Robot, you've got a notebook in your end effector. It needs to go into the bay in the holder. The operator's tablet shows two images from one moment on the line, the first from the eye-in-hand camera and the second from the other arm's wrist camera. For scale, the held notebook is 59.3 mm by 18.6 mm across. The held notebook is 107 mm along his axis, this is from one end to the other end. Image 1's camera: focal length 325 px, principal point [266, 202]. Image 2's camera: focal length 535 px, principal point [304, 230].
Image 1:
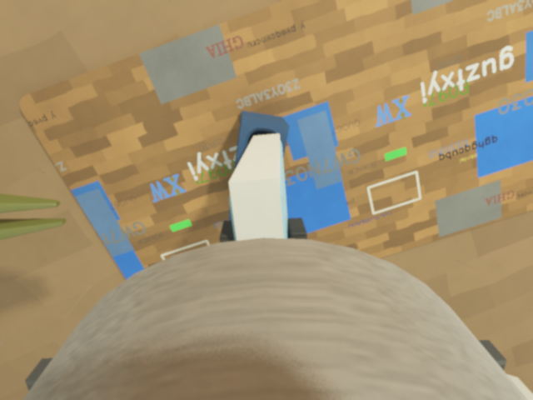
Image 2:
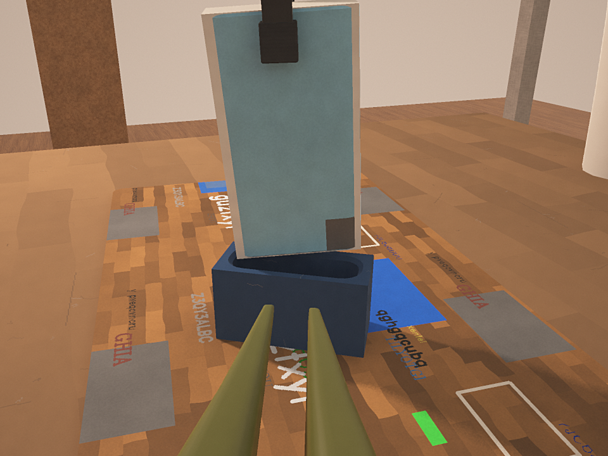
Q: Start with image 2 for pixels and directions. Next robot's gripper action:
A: Tilt the notebook's rear end 4 degrees right and 7 degrees farther from the camera, pivoting on its tip. Roll it 15 degrees clockwise, as seen from its rear end. Shift the notebook 2.0 mm left and 8.5 mm closer to the camera. Then guide it straight in.

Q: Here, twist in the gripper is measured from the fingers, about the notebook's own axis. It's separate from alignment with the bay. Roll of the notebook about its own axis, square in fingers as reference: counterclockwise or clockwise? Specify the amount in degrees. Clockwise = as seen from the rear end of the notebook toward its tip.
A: Counterclockwise, 4 degrees
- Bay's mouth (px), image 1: [257, 175]
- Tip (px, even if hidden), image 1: [270, 179]
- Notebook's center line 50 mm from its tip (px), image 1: [268, 204]
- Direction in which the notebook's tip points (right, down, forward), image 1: [0.04, -0.34, 0.94]
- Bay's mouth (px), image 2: [295, 261]
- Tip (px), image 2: [299, 244]
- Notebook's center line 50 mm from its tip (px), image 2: [292, 147]
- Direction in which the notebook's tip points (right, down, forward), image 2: [0.06, 0.86, 0.50]
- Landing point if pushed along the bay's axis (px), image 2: [299, 253]
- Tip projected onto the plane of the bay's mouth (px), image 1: [270, 177]

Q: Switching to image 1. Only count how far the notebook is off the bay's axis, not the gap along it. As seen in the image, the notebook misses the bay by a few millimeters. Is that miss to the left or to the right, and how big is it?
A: To the right, 8.0 mm

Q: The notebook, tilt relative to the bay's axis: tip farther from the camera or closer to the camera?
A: Farther

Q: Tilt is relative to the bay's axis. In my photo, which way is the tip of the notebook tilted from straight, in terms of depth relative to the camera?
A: Away from the camera
